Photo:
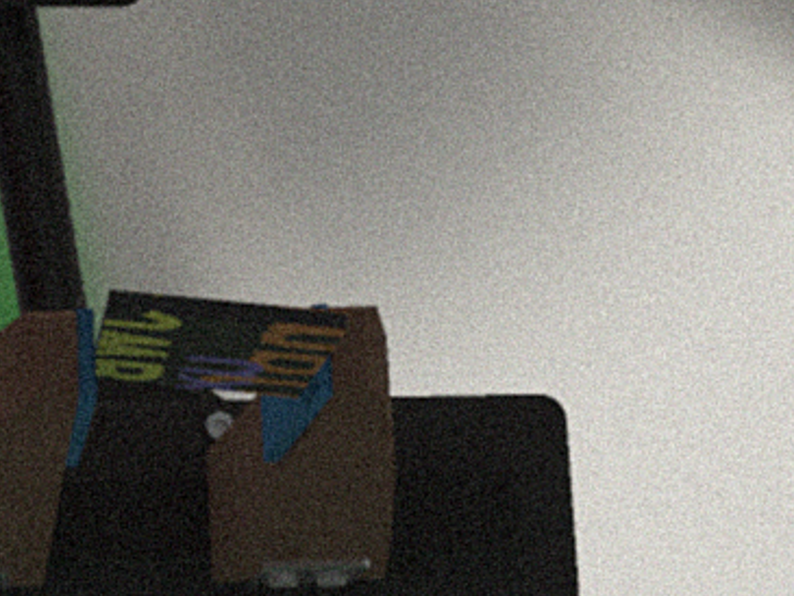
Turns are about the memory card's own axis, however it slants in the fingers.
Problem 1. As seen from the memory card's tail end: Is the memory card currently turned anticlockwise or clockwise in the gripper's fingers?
anticlockwise
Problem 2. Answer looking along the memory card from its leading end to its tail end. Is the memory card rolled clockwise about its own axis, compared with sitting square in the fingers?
yes
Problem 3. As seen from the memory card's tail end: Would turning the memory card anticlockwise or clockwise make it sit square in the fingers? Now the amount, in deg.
clockwise, 7°
